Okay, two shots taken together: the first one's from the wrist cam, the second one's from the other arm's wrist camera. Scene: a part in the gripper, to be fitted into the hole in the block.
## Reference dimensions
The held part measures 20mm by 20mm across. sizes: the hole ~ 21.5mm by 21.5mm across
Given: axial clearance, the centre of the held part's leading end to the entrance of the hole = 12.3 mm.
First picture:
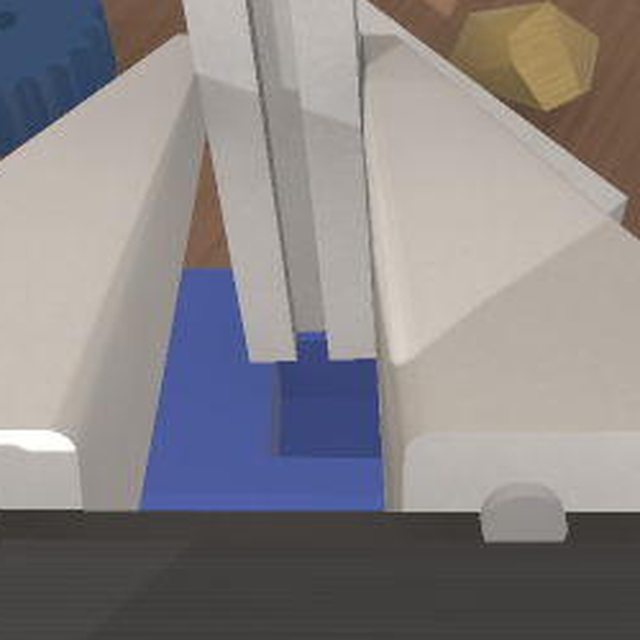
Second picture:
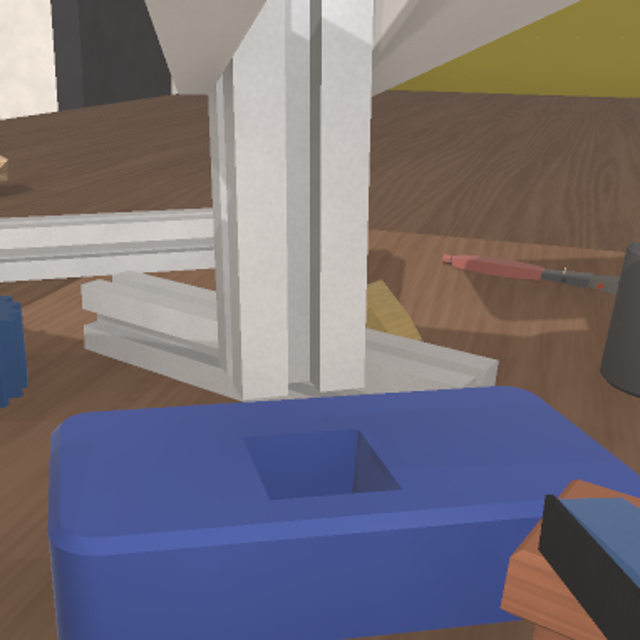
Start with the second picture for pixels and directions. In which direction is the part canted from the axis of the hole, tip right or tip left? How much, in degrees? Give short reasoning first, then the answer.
Tip at (287, 374)
50 mm back along its center line: (284, 58)
If it were straight, that would be at (303, 58)
The difference has a component of 19.7 px left
At about 6.81 px/mm, that's 19.7 / 6.81 = 2.9 mm
Its upper end leans asin(2.9 / 50) = 3° that way, so its tip points right
Answer: 3 degrees right
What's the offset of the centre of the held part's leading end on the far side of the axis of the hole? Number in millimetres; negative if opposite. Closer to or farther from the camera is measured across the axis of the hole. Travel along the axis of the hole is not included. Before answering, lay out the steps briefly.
The second picture: tip at (287, 374), hole at (317, 461)
The first picture: tip at (313, 309), hole at (335, 396)
Let g be the gap along the axis, d the offset away from the second picture's camera, and s the offset to the right in the second picture
s ≈ -5.9 mm
In the second picture it looks 14.5 mm out along the axis: 0.88 g + 0.48 d + 0.01 s = 14.5
In the first picture it looks 14.1 mm out along the axis: 0.48 g + 0.83 d - 0.3 s = 14.1
Solving: g = 12.3 mm, d = 7.7 mm
Answer: 7.7
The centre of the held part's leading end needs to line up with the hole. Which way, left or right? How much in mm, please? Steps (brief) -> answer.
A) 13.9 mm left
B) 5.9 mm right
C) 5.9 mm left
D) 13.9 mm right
Tip at (287, 374), hole at (317, 461)
Gap along the axis ≈ 12.3 mm
Pushed straight in, it lands at (284, 438)
Its miss has a component of 34.6 px left
Scale that way ≈ 5.84 px/mm
Offset = 34.6 / 5.84 = 5.9 mm
Answer: B
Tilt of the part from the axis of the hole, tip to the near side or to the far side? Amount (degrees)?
4 degrees to the near side
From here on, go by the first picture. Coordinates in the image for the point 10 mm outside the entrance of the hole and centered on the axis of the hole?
(334, 366)
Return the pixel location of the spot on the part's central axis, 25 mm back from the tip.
(301, 206)
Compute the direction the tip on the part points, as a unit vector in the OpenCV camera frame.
[0.08, 0.74, 0.67]
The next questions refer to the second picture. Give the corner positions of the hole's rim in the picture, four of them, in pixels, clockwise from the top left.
(242, 437), (358, 429), (402, 489), (269, 500)
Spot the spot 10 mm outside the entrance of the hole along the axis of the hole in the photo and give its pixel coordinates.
(321, 408)
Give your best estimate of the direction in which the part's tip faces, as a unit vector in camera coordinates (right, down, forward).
[0.05, 0.94, 0.35]
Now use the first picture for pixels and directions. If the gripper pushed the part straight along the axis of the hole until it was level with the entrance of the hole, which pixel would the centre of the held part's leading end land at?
(316, 348)
